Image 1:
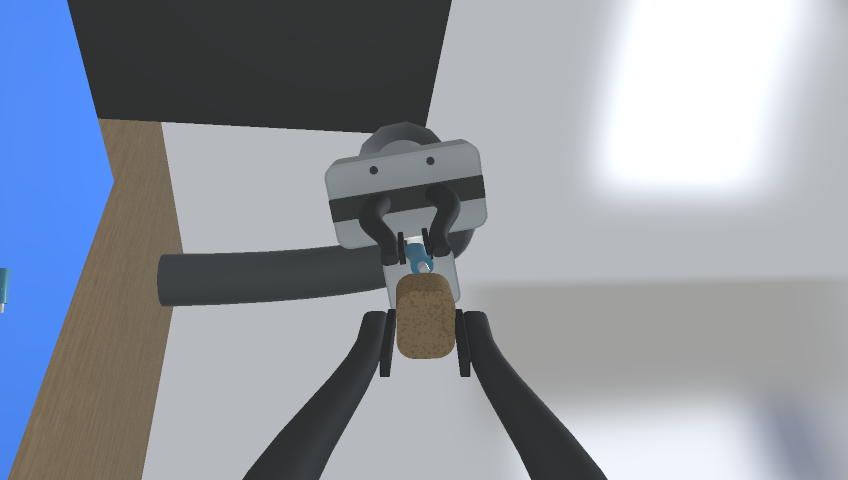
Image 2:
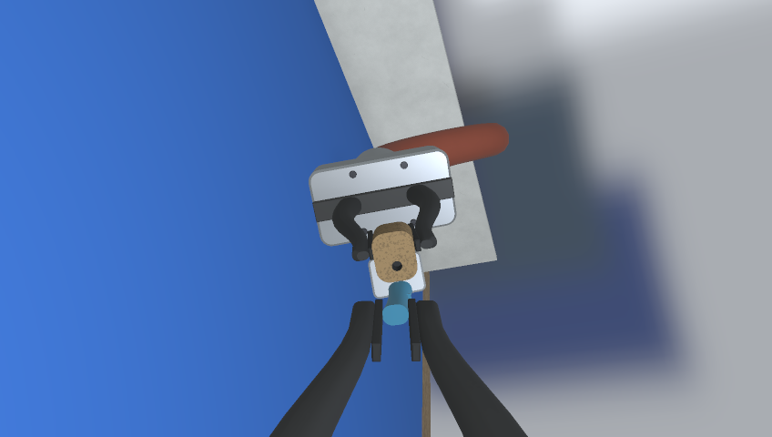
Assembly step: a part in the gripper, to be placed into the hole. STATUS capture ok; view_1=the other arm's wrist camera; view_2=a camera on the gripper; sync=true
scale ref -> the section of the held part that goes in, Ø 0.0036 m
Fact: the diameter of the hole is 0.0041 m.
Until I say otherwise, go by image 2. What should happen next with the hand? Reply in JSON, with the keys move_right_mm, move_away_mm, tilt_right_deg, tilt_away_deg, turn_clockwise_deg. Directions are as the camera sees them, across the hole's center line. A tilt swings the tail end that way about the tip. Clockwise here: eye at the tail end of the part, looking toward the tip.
{"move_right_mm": -1.4, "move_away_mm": -0.1, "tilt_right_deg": 5, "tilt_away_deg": 0, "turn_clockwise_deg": 0}
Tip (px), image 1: (424, 270)
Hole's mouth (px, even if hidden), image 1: (423, 292)
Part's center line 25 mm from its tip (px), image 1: (415, 252)
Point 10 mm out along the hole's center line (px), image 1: (422, 282)
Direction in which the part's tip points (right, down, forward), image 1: [0.15, 0.24, -0.96]
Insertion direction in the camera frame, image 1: [0.06, 0.26, -0.96]
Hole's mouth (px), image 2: (397, 266)
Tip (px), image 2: (401, 284)
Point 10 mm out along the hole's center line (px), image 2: (397, 274)
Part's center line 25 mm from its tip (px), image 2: (395, 313)
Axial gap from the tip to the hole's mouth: 21.1 mm
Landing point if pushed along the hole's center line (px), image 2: (400, 266)
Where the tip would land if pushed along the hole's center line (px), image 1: (428, 292)
